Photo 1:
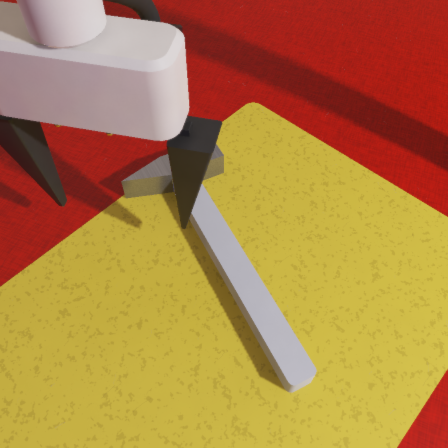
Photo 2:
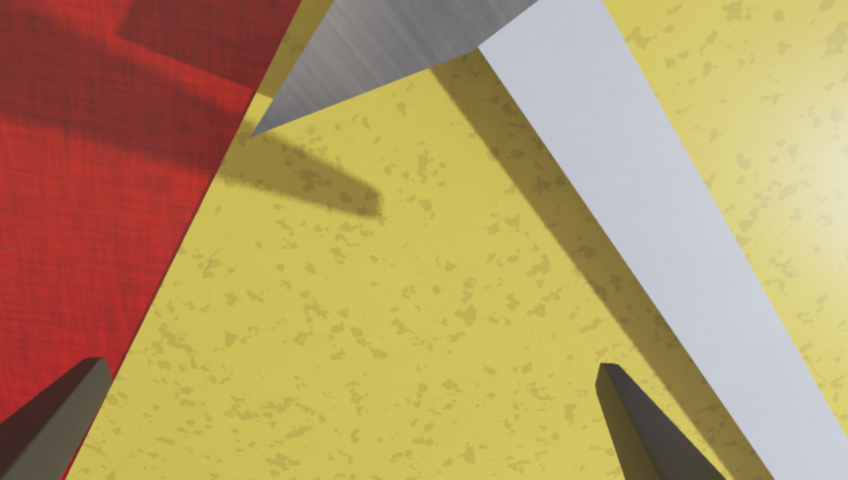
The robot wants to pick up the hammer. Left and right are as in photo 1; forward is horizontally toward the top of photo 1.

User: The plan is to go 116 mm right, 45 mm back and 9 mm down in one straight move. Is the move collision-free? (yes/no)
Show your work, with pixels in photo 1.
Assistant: Path of the gripper's tip: (123, 214) to (263, 267)
Height above the table: 41 mm to 32 mm
Nothing is in the way.
Answer: yes
